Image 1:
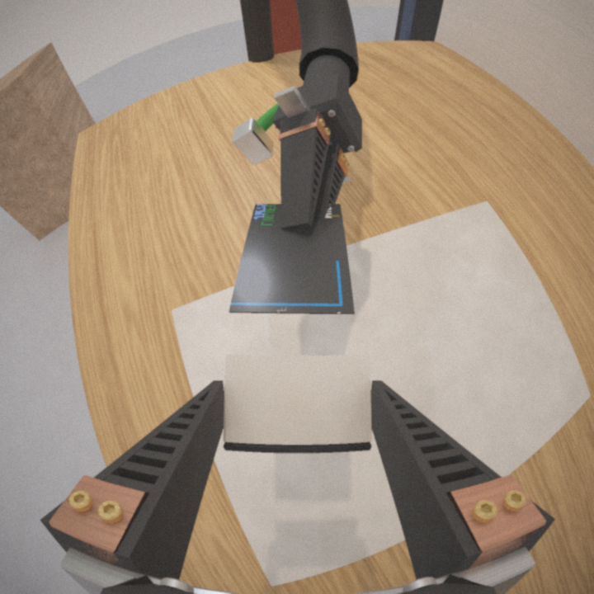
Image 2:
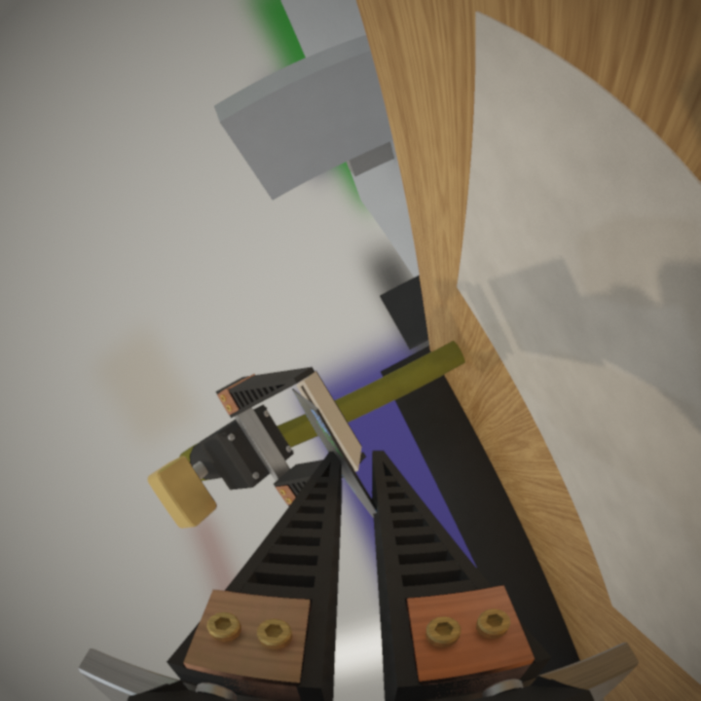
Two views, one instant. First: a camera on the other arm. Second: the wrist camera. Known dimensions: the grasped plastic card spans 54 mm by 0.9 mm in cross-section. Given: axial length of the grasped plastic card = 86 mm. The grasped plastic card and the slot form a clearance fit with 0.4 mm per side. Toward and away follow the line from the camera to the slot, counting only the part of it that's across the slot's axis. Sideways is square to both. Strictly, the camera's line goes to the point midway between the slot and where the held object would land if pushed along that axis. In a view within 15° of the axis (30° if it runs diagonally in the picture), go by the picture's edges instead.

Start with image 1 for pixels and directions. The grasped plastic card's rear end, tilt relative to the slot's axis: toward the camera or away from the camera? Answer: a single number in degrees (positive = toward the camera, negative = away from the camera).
-20
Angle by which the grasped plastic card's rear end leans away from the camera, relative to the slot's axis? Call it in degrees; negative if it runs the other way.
20
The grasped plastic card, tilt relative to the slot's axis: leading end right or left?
Left
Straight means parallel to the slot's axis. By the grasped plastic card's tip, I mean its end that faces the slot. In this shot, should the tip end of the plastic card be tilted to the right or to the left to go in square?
It should be tilted to the right.
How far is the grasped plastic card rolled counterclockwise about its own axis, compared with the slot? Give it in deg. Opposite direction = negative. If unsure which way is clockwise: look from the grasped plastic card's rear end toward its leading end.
-2
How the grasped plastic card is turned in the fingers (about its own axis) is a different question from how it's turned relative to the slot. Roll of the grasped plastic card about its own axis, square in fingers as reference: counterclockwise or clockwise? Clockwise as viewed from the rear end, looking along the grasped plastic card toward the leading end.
Counterclockwise
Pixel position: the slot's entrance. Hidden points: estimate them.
[297, 356]
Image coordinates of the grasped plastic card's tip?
[291, 313]
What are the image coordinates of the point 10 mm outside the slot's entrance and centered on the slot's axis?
[297, 332]
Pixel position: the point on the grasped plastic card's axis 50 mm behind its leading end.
[295, 239]
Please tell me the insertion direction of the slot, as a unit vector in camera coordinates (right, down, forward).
[0.00, 0.94, -0.35]
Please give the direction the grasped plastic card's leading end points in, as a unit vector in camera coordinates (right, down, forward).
[-0.03, 0.76, -0.65]
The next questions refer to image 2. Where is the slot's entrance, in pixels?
[327, 429]
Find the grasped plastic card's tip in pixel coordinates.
[319, 436]
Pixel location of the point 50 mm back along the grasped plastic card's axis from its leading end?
[340, 462]
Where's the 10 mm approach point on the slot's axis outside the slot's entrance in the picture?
[324, 435]
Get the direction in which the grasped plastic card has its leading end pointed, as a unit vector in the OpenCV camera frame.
[-0.23, 0.05, 0.97]
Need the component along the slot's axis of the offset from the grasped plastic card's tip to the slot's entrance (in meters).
0.0183 m
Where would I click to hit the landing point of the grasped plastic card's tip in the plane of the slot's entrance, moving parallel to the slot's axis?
[325, 424]
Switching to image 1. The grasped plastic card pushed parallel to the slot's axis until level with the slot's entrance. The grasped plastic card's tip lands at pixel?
[290, 356]
